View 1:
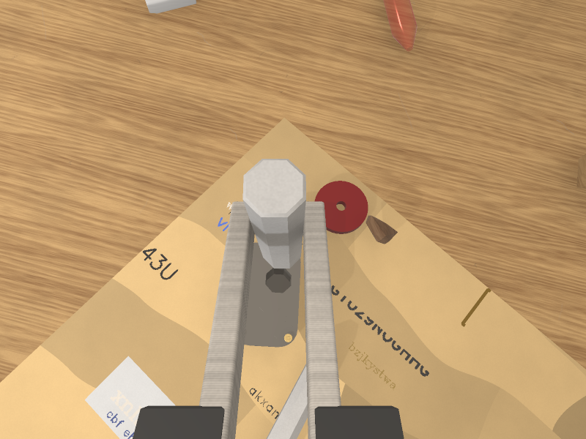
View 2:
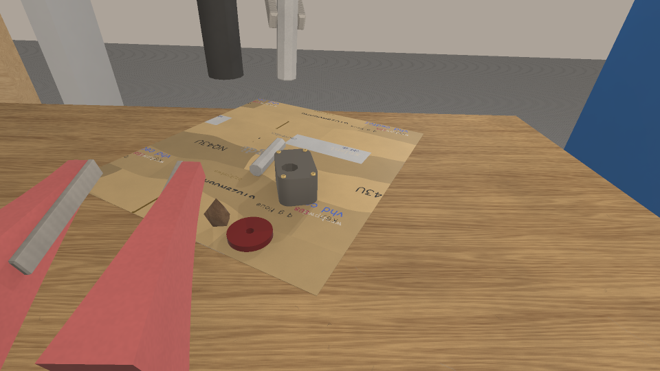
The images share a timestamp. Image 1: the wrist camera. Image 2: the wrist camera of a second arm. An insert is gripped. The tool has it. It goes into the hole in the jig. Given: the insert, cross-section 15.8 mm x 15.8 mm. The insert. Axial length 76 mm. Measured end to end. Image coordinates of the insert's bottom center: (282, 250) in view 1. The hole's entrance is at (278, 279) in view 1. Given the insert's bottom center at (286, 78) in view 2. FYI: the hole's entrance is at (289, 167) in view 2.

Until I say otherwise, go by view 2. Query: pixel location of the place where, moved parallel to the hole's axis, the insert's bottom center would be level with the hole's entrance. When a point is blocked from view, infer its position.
(289, 166)
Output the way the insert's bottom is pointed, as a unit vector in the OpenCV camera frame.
[-0.08, 0.85, 0.52]
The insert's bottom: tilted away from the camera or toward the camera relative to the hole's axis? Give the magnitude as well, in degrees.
toward, 1°
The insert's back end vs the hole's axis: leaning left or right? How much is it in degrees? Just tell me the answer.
right, 3°
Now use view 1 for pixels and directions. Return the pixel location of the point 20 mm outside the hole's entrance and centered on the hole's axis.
(279, 274)
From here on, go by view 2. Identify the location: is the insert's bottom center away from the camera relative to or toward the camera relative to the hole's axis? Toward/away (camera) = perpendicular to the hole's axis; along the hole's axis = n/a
away
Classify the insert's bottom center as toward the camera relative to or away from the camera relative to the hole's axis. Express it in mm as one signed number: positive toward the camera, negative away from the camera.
-1.5
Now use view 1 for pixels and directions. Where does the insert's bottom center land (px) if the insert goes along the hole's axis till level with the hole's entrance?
(278, 282)
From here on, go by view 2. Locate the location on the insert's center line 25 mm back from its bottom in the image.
(286, 48)
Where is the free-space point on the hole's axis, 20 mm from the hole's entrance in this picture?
(289, 149)
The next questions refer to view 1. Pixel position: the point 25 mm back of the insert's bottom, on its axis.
(280, 236)
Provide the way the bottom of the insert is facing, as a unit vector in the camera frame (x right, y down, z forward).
[0.00, 0.28, 0.96]
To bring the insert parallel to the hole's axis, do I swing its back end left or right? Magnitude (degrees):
right, 3°
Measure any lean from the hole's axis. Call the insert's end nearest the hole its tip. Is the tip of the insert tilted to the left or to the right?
The tip is tilted to the right.
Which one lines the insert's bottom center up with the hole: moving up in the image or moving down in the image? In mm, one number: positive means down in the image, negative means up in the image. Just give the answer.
-1.5
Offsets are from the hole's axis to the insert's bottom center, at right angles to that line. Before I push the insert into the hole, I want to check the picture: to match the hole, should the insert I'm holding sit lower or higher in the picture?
higher
